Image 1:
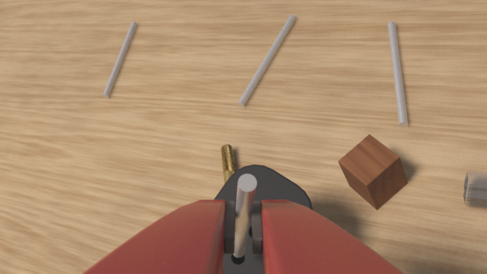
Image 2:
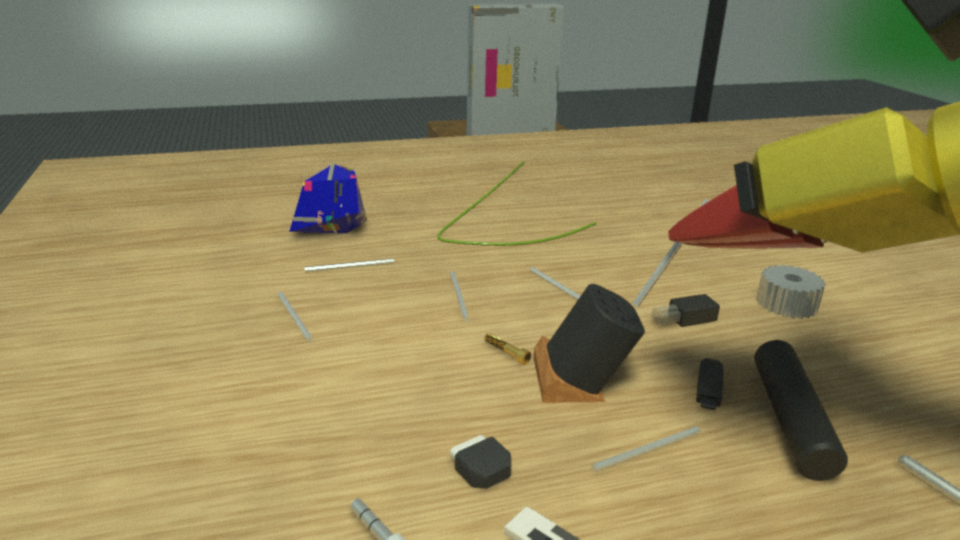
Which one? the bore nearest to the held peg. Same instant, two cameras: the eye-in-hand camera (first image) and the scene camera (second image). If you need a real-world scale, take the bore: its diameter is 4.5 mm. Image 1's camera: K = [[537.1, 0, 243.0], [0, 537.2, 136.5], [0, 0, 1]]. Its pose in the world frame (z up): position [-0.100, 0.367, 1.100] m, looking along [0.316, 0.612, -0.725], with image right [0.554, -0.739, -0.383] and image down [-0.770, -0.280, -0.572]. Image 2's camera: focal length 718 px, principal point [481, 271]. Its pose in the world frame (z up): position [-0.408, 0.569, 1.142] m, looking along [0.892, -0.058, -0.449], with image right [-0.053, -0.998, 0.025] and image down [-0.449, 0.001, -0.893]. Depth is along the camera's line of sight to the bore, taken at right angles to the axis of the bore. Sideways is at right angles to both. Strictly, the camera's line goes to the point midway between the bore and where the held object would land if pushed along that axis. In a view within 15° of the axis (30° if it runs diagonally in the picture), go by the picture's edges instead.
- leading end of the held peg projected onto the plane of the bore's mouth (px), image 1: [238, 256]
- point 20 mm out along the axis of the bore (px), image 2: [646, 291]
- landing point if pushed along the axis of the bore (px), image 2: [624, 319]

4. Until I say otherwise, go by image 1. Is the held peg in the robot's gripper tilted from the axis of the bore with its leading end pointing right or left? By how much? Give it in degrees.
left, 2°

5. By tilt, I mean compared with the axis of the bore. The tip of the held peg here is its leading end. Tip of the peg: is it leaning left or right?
Left.
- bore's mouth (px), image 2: [624, 319]
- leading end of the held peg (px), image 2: [635, 304]

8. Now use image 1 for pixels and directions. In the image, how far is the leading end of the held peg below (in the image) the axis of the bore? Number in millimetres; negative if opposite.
-0.2
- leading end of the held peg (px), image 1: [238, 251]

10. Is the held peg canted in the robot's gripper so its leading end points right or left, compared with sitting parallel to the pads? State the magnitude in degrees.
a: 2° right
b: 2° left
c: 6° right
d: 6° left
b
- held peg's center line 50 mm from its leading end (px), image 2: [689, 228]
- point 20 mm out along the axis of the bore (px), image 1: [238, 246]
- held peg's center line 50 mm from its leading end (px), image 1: [244, 206]
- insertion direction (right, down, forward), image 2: [-0.49, 0.79, 0.37]
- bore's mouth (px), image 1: [238, 257]

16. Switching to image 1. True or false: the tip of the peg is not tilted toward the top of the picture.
True

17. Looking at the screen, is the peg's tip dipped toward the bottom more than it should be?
Yes

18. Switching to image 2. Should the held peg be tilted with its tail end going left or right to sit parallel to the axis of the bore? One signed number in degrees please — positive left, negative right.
-1
